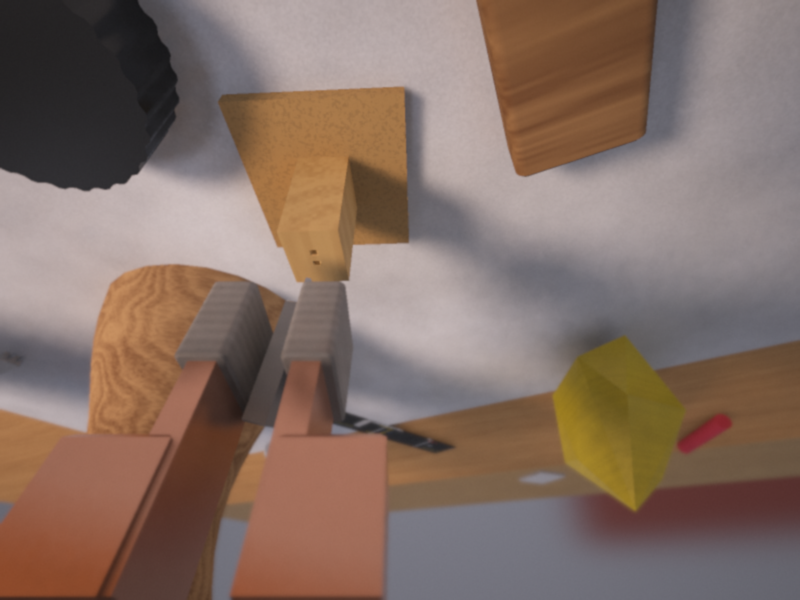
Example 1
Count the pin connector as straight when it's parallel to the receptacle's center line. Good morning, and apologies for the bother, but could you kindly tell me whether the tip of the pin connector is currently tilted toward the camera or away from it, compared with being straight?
Toward
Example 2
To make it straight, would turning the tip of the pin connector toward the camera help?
No
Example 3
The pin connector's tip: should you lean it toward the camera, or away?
away
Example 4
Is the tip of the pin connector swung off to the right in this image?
Yes.
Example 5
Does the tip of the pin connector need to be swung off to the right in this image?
No.
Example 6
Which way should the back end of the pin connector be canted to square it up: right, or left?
It should be canted right.
